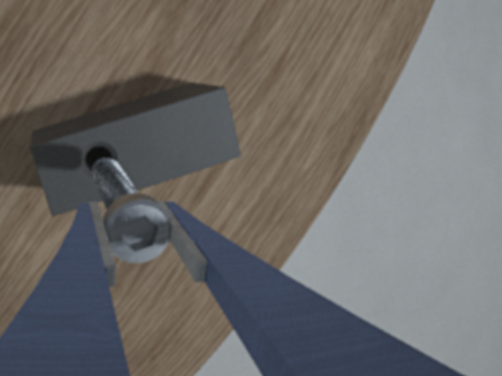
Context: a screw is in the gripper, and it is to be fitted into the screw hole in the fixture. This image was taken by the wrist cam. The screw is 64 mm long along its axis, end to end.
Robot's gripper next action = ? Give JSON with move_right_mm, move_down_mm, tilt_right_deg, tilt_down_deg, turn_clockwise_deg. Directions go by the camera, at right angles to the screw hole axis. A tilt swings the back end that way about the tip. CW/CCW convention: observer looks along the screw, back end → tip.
{"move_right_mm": -0.1, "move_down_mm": 0.0, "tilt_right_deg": 0, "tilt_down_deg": 0, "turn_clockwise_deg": 0}

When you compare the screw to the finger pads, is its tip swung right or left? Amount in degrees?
Left, 1 degree

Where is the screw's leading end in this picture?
(105, 171)

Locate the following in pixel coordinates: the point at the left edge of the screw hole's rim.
(85, 160)

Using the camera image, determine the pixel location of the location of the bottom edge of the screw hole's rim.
(99, 174)

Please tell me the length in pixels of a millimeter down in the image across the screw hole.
2.5

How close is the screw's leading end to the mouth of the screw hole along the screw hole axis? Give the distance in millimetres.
Unclear from nearly end-on: probably 17 to 36 mm. A look from the side would help.

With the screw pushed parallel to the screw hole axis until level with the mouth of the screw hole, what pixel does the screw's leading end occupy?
(99, 160)

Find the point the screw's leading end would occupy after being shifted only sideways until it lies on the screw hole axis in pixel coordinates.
(105, 171)
